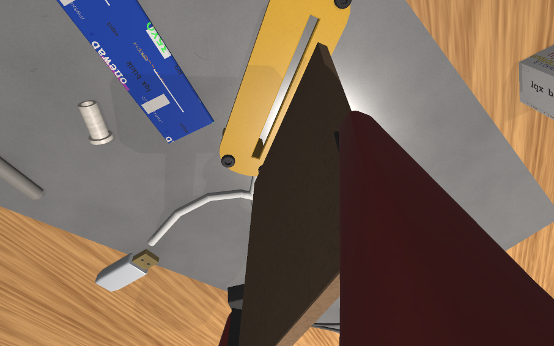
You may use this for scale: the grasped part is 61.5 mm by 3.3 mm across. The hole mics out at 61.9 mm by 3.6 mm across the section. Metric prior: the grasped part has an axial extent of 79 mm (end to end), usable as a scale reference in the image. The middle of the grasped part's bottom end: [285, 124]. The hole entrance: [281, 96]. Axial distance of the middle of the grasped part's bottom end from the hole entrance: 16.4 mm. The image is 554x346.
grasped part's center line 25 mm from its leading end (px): [286, 163]
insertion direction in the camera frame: [-0.13, -0.60, 0.79]
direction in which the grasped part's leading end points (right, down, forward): [0.00, -0.64, 0.77]
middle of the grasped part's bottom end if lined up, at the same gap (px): [287, 113]
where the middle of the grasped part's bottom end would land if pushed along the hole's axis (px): [279, 106]
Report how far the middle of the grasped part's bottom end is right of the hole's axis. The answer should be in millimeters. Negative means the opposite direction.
-2.1
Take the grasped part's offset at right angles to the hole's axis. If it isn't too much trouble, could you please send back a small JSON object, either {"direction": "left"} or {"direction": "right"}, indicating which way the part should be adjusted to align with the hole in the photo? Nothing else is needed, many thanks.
{"direction": "right"}
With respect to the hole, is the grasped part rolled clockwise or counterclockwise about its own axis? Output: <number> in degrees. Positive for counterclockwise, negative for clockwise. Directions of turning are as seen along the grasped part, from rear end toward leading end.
1
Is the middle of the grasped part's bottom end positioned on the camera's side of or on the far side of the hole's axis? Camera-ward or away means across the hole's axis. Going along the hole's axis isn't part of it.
far side
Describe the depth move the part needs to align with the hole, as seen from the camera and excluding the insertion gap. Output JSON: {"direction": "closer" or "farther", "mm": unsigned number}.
{"direction": "closer", "mm": 3.9}
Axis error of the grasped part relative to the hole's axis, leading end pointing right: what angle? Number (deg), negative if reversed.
8
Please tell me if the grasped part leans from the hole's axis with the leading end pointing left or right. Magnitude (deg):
8 degrees right
